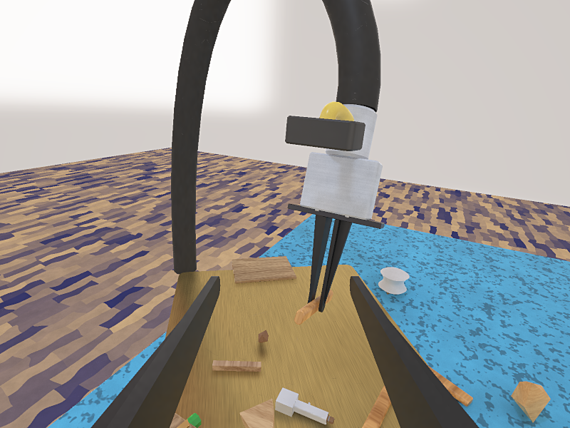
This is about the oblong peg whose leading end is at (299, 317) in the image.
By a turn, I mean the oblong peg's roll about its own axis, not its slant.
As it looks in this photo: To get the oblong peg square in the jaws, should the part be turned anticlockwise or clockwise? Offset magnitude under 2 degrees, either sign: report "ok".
anticlockwise
